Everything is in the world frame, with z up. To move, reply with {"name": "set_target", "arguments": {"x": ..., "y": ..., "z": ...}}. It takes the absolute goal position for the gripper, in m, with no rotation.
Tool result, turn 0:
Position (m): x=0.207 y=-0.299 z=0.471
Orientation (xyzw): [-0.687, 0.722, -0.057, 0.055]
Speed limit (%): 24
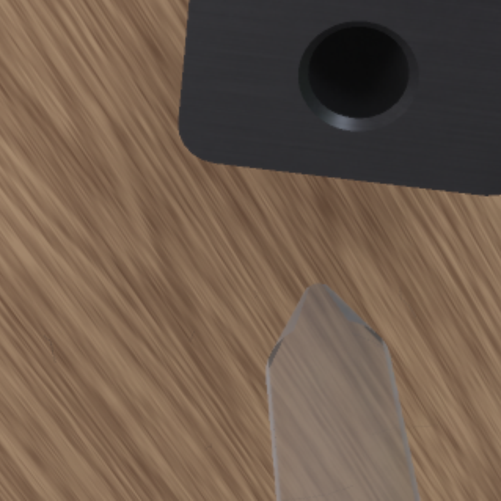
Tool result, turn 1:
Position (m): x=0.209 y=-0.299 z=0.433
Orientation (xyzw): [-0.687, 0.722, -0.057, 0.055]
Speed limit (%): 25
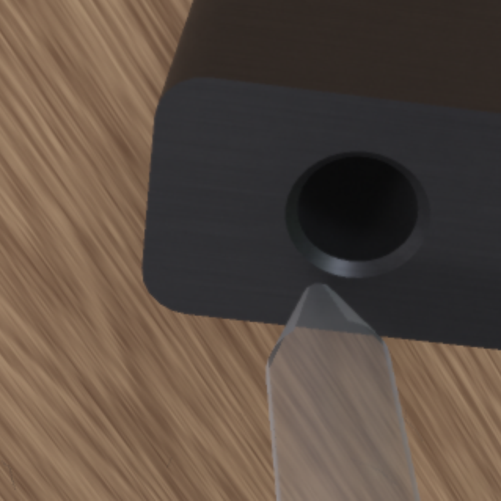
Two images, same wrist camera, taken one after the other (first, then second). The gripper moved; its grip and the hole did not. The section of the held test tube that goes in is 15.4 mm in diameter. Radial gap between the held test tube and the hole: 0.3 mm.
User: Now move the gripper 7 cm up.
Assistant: {"name": "set_target", "arguments": {"x": 0.209, "y": -0.299, "z": 0.503}}
